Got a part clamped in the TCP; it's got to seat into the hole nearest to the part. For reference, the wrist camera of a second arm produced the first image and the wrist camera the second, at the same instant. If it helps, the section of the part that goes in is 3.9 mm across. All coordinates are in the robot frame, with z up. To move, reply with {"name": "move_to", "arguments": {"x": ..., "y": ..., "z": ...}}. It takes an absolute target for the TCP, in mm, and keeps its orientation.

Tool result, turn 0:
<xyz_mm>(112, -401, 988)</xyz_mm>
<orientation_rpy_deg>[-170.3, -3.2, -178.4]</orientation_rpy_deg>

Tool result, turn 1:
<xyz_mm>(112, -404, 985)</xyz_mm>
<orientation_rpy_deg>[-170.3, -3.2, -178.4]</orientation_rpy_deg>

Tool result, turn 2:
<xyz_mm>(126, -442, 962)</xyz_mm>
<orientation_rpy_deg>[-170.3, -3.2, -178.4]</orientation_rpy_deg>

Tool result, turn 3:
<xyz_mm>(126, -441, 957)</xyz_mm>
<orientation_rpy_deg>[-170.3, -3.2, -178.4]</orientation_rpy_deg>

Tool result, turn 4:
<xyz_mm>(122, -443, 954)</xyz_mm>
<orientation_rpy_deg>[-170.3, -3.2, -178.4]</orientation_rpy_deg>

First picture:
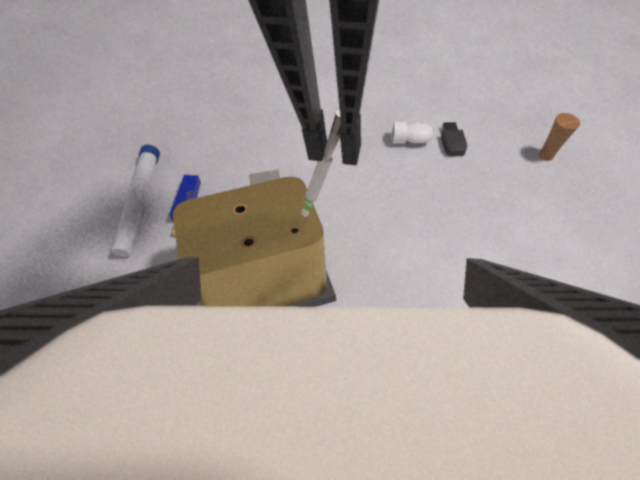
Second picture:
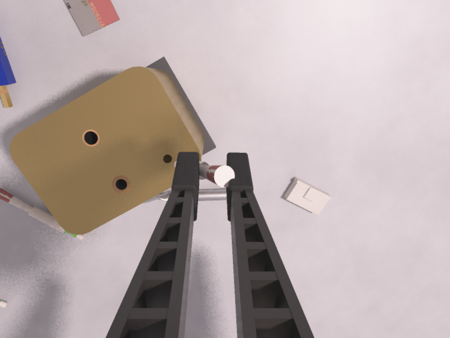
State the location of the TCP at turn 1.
(112, -404, 985)

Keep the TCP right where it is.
{"name": "move_to", "arguments": {"x": 122, "y": -443, "z": 954}}

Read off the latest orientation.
[-170.3, -3.2, -178.4]
